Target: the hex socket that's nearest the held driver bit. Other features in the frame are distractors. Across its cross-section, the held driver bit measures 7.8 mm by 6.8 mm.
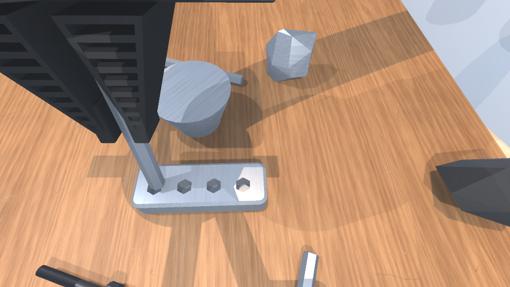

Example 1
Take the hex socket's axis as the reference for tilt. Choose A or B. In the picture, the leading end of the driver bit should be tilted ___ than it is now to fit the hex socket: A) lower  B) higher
B

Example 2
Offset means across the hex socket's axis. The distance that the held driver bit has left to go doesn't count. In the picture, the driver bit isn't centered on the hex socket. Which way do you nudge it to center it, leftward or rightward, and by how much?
Leftward, 2.2 mm

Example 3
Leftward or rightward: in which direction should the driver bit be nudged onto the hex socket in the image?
Leftward

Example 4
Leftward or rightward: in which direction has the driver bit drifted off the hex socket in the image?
Rightward
